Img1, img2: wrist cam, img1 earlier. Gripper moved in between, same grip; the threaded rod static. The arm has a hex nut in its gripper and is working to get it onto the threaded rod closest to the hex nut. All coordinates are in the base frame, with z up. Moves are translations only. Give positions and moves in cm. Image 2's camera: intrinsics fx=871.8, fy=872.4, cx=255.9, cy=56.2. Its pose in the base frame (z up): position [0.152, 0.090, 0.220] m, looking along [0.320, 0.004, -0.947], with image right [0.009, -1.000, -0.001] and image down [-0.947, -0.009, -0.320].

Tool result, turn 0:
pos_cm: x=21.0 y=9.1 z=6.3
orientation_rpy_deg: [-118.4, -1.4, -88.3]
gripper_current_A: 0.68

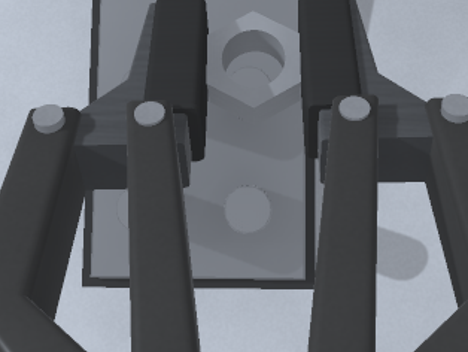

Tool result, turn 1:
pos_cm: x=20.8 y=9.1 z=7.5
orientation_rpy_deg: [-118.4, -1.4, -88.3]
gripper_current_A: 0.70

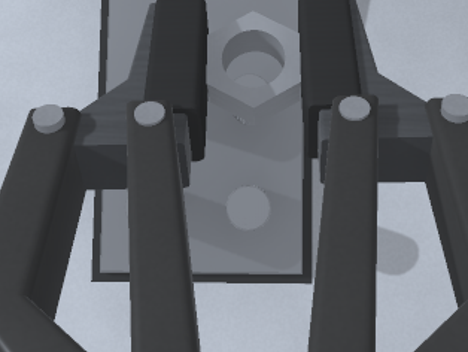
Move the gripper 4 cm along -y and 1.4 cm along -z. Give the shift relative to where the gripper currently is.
x=0.0 y=-4.0 z=-1.4
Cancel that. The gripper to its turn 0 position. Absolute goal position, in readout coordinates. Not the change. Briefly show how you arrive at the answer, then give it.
Now at x=20.8 y=9.1 z=7.5
Move by x=0.2 y=0.0 z=-1.2
x: 20.8 + 0.2 = 21.0
y: 9.1 + 0.0 = 9.1
z: 7.5 - 1.2 = 6.3
Final answer: x=21.0 y=9.1 z=6.3
